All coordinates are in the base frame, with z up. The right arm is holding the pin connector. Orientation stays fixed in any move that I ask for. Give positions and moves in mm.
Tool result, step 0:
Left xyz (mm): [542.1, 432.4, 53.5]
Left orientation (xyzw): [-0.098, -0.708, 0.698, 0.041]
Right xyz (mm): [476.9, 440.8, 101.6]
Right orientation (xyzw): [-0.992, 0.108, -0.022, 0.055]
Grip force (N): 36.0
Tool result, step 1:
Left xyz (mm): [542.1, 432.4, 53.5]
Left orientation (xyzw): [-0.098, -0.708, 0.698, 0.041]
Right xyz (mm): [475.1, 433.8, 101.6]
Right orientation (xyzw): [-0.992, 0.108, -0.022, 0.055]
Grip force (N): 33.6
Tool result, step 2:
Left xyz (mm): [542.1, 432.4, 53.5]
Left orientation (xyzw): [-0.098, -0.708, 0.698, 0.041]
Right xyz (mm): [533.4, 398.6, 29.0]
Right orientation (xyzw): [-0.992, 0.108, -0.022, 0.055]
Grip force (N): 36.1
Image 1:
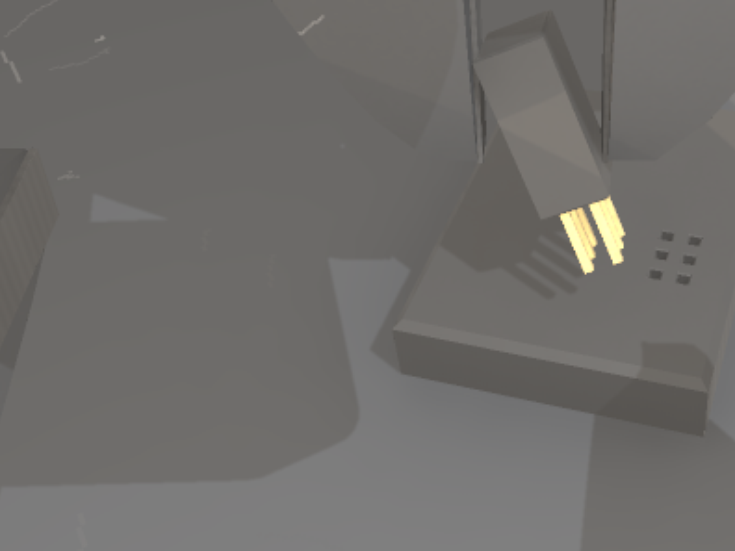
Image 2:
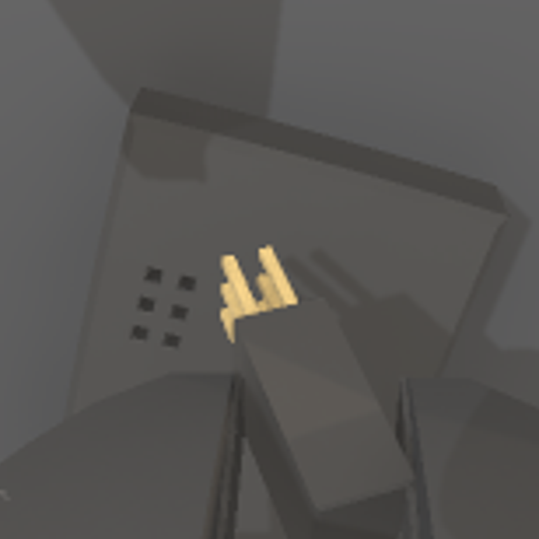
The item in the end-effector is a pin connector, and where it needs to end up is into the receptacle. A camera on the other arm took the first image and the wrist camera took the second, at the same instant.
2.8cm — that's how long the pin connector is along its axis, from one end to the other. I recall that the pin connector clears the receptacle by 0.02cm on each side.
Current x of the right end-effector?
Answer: 533.4
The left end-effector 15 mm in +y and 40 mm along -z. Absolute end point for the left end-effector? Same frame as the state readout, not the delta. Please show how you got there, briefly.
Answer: Now at [542.1, 432.4, 53.5]
Move by [0.0, 15.0, -40.0]
x: 542.1 + 0.0 = 542.1
y: 432.4 + 15.0 = 447.4
z: 53.5 - 40.0 = 13.5
Answer: [542.1, 447.4, 13.5]
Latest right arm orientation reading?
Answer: [-0.992, 0.108, -0.022, 0.055]
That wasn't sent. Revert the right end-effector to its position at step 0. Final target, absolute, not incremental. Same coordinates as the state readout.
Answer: [476.9, 440.8, 101.6]
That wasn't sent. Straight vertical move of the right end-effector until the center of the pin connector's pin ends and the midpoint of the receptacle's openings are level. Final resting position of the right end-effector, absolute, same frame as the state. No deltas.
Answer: [533.4, 398.6, 20.7]
